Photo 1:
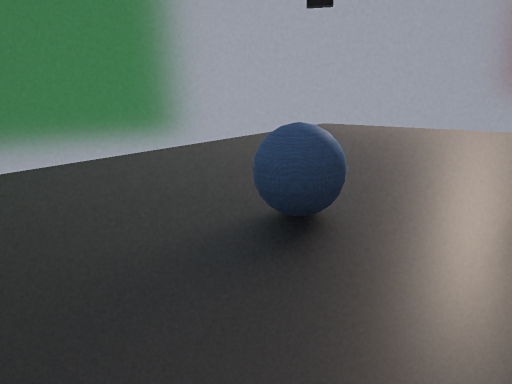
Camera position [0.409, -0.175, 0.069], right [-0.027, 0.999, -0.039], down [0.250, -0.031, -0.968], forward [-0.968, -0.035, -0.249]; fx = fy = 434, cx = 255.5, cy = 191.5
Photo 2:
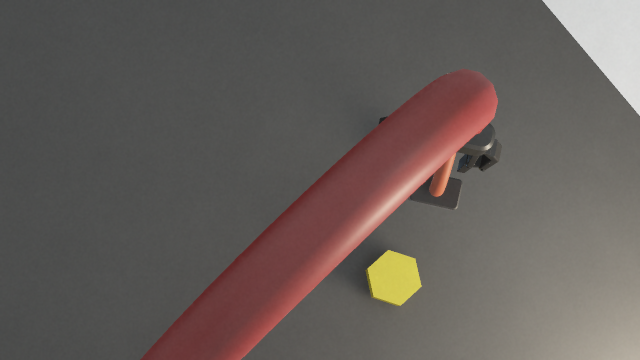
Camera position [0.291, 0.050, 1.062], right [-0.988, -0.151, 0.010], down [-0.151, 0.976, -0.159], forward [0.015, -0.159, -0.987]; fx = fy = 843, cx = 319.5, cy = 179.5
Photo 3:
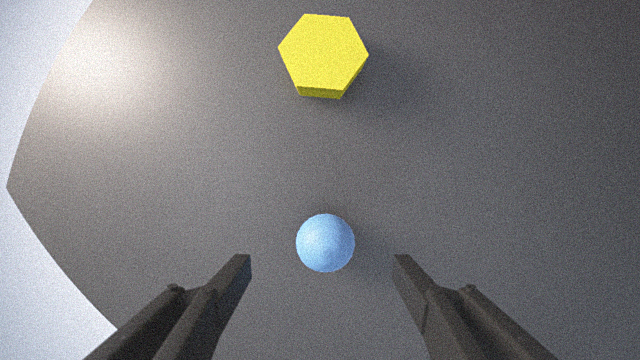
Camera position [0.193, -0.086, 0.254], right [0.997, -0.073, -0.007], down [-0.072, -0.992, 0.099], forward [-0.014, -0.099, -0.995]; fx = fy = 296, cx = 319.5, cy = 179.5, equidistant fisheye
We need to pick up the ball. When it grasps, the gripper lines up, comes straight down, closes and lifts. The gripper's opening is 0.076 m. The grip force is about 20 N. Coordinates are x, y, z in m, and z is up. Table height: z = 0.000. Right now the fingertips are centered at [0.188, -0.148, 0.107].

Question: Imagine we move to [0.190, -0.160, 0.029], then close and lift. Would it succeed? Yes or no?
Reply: Yes

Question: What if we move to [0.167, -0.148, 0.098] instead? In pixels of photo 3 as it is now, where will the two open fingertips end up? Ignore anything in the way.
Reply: [220, 261] and [352, 264]

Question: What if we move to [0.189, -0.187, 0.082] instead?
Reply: [269, 306] and [384, 305]
